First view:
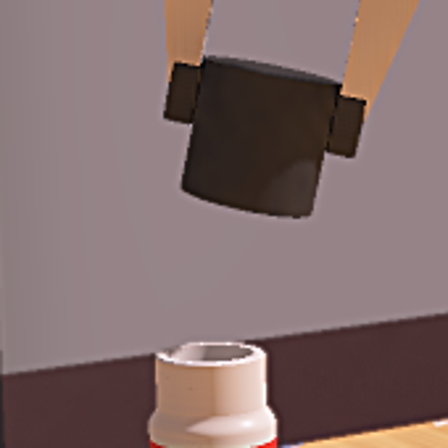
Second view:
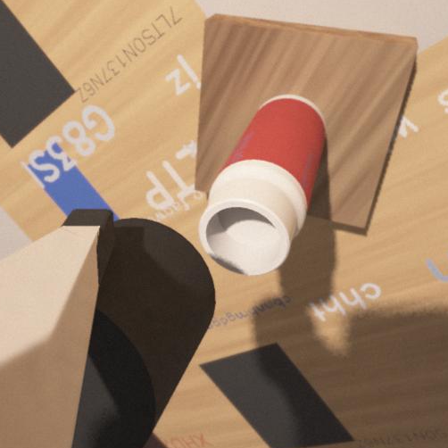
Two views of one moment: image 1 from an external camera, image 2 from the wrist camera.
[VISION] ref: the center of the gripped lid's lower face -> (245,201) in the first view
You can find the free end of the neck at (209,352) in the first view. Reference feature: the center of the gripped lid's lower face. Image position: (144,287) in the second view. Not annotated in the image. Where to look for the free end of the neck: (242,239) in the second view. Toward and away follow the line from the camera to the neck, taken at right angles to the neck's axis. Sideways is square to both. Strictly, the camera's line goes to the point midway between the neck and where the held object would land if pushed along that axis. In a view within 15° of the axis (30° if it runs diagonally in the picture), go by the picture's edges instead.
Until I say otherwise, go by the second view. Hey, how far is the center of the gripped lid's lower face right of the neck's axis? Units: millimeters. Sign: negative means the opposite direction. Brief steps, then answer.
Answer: Leading end at (144,287), neck at (242,239)
Gap along the axis ≈ 32.6 mm
Pushed straight on, it lands at (195,206)
Its miss has a component of 56.9 px left
Scale that way ≈ 3.83 px/mm
Offset = 56.9 / 3.83 = 14.9 mm
Answer: -14.9
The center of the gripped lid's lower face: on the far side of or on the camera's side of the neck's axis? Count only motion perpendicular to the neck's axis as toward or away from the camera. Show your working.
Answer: The second view: leading end at (144,287), neck at (242,239)
The first view: leading end at (245,201), neck at (209,352)
Let g be the gap along the axis, d the offset away from the second view's camera, and s the offset to the right in the second view
s ≈ -14.9 mm
In the second view it looks 17.0 mm out along the axis: 0.62 g + 0.78 d + 0.08 s = 17.0
In the first view it looks 34.2 mm out along the axis: 0.98 g + 0.1 d - 0.17 s = 34.2
Solving: g = 32.6 mm, d = -2.6 mm
Answer: Camera's side
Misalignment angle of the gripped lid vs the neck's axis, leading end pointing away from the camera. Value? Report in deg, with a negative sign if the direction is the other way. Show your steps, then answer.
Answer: Leading end at (144,287)
20 mm back along its center line: (96,341)
If it were straight, that would be at (97,362)
The difference has a component of 14.9 px towards the camera
At about 3.43 px/mm, that's 14.9 / 3.43 = 4.3 mm
Its tail end leans asin(4.3 / 20) = 12° that way, so its leading end points away from the camera
Answer: 12
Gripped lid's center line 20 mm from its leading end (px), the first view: (262,116)
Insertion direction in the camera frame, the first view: [0.04, 1.00, 0.07]
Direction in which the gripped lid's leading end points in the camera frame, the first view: [-0.18, 0.98, 0.12]
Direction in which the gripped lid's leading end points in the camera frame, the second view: [0.33, -0.27, 0.90]
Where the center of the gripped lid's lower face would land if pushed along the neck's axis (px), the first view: (250,341)
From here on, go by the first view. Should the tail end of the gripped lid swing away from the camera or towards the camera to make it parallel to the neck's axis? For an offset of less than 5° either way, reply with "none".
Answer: none
